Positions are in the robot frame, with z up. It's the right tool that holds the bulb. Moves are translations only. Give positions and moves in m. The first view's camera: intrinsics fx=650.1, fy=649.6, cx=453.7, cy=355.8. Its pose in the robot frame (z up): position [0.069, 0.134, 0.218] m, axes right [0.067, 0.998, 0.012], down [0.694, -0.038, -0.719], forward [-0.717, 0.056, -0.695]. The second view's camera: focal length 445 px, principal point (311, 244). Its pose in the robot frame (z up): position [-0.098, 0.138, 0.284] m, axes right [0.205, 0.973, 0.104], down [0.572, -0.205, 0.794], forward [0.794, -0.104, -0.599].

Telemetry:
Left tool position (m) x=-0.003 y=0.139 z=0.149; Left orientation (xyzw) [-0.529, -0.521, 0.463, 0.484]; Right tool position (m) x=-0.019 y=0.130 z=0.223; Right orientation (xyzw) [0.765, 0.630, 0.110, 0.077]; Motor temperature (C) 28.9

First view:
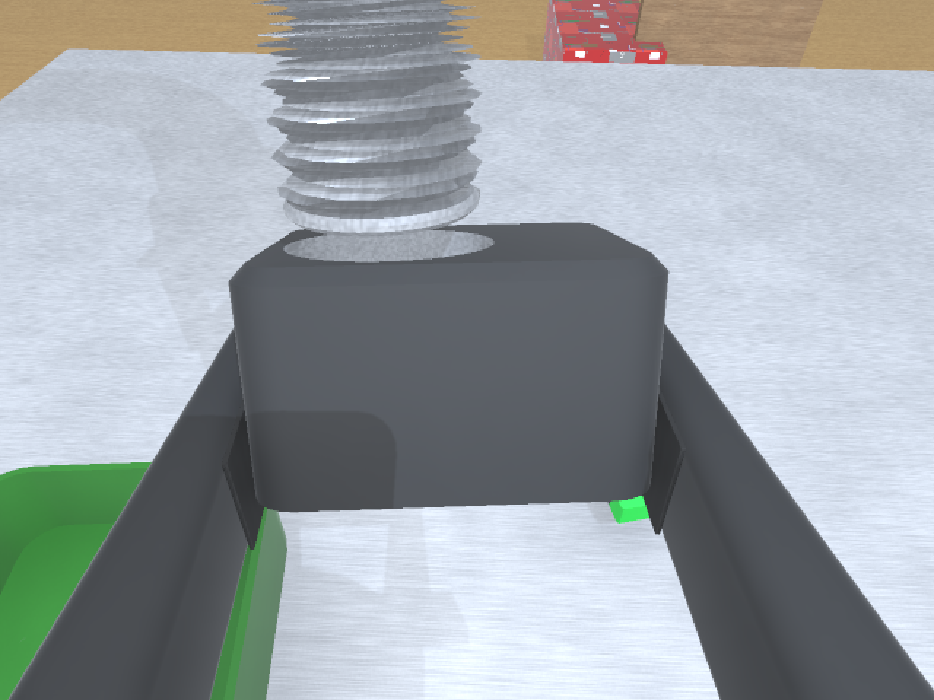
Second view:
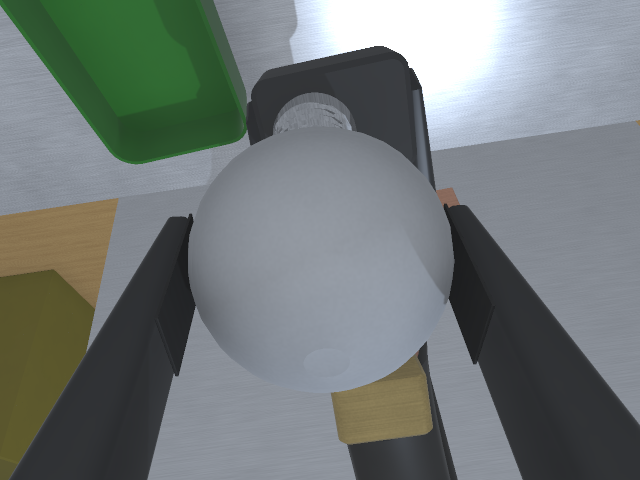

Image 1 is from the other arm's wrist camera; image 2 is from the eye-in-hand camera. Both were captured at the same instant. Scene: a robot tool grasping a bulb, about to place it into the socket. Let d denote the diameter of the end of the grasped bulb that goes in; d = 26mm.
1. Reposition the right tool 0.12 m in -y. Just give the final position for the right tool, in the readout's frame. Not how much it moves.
x=-0.019 y=0.010 z=0.223

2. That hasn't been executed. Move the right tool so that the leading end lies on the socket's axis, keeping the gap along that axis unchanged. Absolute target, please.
x=-0.019 y=0.131 z=0.223
